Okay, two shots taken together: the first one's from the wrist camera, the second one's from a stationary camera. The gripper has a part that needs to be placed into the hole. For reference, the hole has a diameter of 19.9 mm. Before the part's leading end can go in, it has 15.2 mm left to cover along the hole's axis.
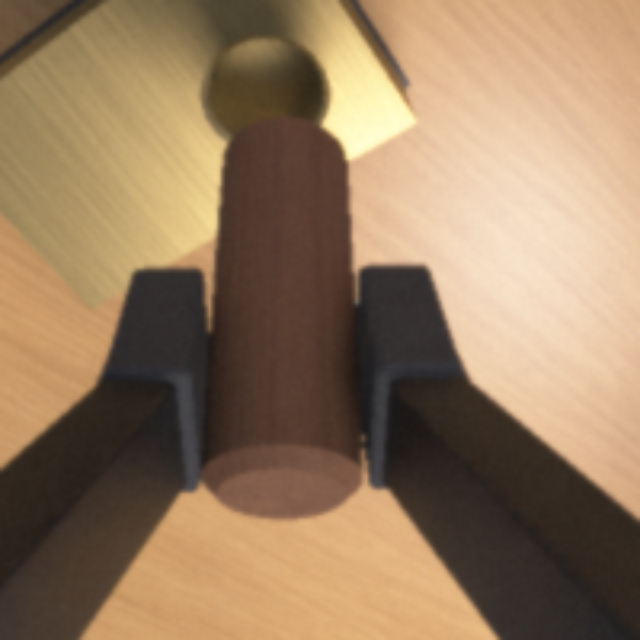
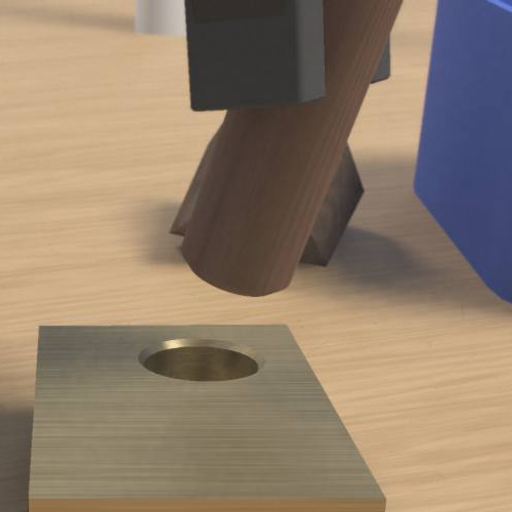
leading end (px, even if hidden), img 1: (285, 154)
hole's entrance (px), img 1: (265, 96)
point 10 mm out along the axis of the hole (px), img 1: (264, 120)
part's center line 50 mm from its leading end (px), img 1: (282, 448)
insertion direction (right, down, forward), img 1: [-0.01, -0.58, 0.81]
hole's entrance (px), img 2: (201, 359)
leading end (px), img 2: (231, 274)
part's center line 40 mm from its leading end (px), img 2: (316, 44)
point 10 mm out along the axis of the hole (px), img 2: (203, 304)
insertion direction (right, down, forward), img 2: [0.02, 0.93, 0.37]
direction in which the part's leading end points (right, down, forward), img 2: [-0.22, 0.82, 0.53]
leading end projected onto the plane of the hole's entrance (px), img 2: (227, 357)
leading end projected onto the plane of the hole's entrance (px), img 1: (284, 115)
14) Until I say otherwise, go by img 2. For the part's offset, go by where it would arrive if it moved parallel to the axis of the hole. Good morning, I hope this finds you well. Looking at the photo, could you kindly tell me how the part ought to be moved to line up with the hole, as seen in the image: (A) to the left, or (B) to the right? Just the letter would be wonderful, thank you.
A
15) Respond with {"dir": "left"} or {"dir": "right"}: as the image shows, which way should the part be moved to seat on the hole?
{"dir": "left"}
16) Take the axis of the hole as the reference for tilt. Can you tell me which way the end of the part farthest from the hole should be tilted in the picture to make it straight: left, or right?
Left
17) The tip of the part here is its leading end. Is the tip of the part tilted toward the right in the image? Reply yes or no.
no
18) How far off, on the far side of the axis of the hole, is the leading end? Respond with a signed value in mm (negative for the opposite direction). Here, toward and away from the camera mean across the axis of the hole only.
1
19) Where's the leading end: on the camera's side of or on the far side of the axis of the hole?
far side
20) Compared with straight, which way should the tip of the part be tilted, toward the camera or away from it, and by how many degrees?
Toward the camera, 9°
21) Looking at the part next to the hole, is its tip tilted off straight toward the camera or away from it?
Its tip is tilted off away from the camera.
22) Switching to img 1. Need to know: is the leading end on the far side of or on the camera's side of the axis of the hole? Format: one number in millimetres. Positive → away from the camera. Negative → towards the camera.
3
